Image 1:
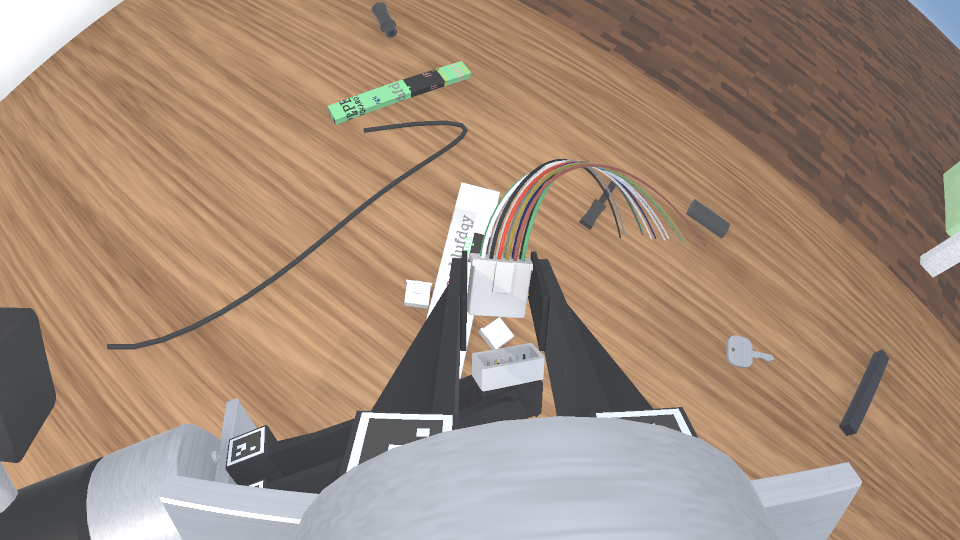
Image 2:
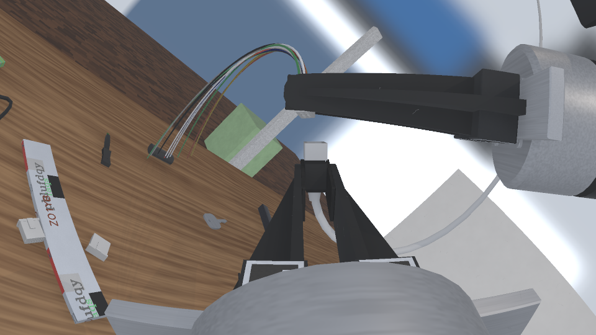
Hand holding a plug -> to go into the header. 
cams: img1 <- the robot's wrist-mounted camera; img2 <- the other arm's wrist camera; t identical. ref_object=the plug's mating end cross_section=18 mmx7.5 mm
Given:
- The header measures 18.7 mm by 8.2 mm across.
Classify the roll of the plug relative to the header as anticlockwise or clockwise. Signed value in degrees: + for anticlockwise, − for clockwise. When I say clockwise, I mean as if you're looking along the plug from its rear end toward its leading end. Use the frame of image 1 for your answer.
-10

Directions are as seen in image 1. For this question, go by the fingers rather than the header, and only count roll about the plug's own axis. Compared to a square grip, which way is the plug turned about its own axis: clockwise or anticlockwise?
Anticlockwise

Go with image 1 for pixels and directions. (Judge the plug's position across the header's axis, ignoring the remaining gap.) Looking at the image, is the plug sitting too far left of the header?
Yes

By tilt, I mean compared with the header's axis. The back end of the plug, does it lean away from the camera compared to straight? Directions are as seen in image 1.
Yes

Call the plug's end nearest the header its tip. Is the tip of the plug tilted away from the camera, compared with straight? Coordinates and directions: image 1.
No

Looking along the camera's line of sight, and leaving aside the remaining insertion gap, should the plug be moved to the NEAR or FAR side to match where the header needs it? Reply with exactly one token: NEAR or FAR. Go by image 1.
NEAR

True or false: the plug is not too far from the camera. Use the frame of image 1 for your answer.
False
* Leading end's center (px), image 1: [494, 312]
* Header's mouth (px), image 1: [508, 355]
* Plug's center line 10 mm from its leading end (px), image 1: [498, 282]
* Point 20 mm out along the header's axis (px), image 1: [508, 298]
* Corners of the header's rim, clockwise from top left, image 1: [476, 354], [529, 345], [539, 356], [485, 366]
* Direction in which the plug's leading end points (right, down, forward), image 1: [-0.12, 0.96, 0.25]
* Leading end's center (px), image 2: [305, 115]
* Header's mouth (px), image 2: [314, 142]
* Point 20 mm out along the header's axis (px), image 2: [314, 102]
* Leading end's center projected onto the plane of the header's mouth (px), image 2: [305, 142]
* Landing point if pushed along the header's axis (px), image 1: [494, 350]
